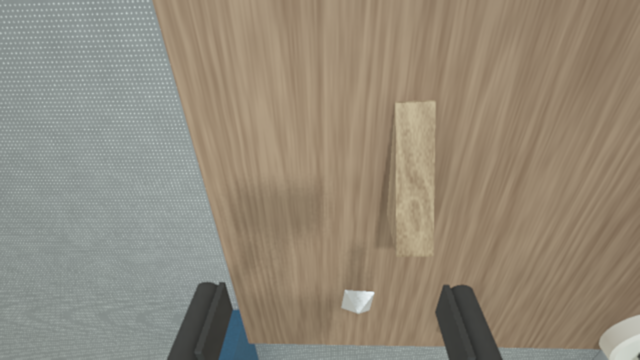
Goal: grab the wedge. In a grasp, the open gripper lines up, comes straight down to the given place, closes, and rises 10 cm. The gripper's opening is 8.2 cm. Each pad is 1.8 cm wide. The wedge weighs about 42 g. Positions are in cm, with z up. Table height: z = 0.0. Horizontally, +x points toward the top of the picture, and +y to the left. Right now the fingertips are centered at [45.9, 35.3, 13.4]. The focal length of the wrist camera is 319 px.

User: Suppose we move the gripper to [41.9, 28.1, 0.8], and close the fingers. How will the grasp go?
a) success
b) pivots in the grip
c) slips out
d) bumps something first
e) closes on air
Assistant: a
